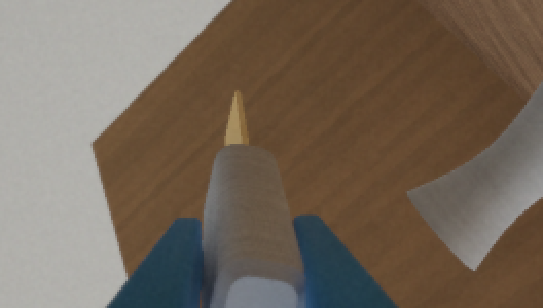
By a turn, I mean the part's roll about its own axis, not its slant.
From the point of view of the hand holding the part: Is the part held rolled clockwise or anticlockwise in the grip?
Clockwise
